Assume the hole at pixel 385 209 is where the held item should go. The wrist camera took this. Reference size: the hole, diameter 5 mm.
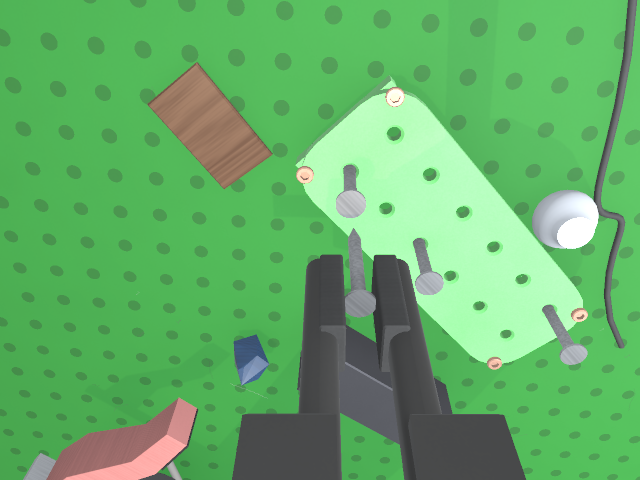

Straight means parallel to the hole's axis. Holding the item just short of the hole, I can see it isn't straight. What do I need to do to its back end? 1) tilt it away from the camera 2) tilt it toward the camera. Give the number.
2

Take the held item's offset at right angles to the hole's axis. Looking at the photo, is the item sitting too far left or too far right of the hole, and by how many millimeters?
Too far left, 12.2 mm

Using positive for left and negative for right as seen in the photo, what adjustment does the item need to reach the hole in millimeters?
-12.2 mm

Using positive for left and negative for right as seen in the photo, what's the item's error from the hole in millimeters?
+12.2 mm
